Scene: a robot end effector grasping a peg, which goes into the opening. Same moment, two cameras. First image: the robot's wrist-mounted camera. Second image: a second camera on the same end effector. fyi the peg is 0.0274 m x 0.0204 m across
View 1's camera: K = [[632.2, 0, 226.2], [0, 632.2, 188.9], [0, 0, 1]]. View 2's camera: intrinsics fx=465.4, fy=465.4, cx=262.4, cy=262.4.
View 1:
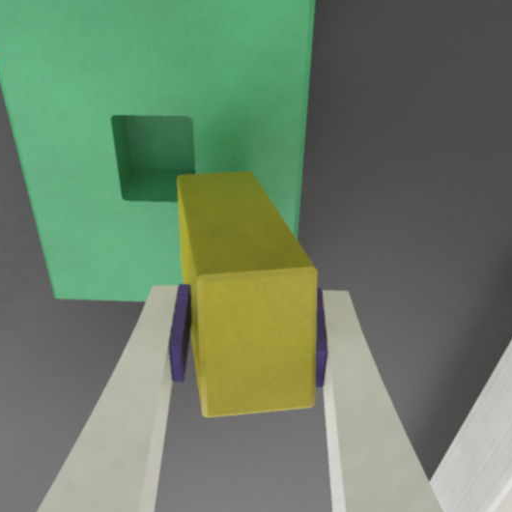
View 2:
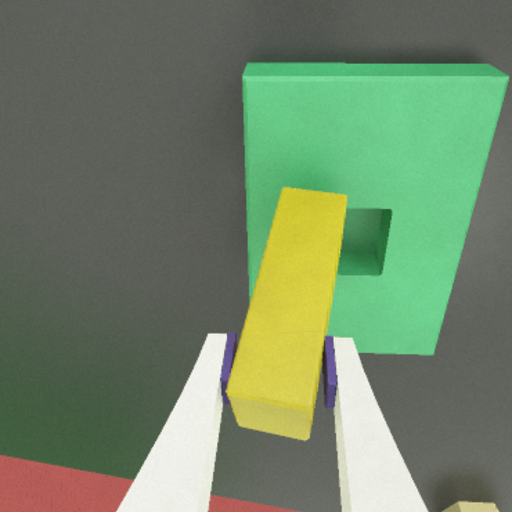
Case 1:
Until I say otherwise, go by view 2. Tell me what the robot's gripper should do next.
Tilt the peg's back end 14° right and 19° closer to the camera, pivoting on its tip. Shift the peg 13.4 mm right and 17.4 mm farther from the camera. Then slide it straight in.
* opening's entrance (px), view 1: (155, 160)
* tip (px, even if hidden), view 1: (216, 220)
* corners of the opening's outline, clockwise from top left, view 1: (109, 114), (192, 116), (197, 202), (122, 200)
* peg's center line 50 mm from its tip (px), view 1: (243, 301)
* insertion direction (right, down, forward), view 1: [0.05, -0.61, 0.79]
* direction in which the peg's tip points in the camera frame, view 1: [-0.12, -0.27, 0.95]
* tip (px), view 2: (313, 217)
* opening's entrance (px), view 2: (357, 243)
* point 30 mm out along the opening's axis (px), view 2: (368, 294)
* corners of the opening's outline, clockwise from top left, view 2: (330, 207), (393, 208), (381, 275), (324, 274)
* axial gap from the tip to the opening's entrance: 7.4 mm
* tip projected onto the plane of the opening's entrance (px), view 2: (312, 207)
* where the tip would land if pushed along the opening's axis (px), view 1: (218, 203)
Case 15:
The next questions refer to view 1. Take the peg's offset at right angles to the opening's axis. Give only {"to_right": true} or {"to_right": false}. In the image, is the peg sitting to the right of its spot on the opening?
{"to_right": true}
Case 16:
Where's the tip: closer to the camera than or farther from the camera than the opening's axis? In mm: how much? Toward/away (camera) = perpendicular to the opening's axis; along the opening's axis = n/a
farther, 10.9 mm
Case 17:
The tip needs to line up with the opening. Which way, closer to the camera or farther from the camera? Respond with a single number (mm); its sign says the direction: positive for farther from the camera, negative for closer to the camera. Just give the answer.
-10.9
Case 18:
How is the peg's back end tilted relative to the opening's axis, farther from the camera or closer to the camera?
closer
